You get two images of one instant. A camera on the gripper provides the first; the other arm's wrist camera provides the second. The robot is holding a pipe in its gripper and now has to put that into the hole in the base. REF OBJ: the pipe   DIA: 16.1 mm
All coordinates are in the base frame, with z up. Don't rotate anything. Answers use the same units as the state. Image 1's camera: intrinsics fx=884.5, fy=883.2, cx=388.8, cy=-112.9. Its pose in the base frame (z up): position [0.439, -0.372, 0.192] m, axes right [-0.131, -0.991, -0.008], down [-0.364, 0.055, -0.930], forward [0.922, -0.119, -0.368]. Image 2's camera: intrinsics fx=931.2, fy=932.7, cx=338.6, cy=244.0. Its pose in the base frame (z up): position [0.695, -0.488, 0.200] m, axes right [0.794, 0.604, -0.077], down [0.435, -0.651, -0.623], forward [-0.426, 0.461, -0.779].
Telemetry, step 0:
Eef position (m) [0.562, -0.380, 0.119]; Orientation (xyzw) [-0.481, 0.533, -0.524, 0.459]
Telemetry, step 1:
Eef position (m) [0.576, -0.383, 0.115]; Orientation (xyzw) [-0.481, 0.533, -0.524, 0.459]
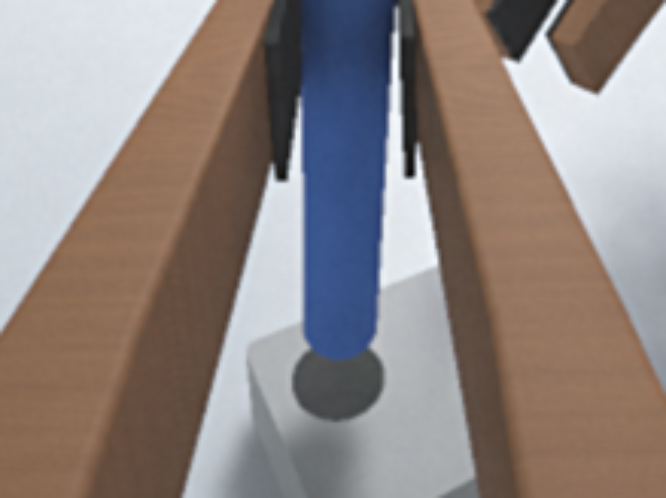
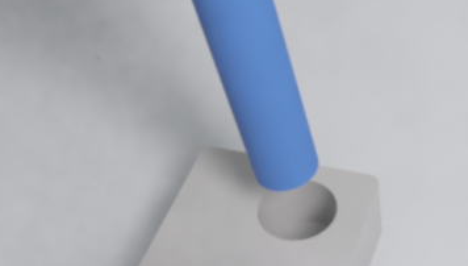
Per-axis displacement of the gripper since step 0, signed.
[0.014, -0.003, -0.004]
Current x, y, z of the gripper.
[0.576, -0.383, 0.115]
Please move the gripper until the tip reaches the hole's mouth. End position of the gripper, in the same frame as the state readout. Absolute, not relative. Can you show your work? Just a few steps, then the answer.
Now at [0.576, -0.383, 0.115]
Move by [0.000, 0.001, -0.016]
x: 0.576 + 0.000 = 0.576
y: -0.383 + 0.001 = -0.382
z: 0.115 - 0.016 = 0.099
=> [0.576, -0.382, 0.099]
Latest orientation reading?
[-0.481, 0.533, -0.524, 0.459]
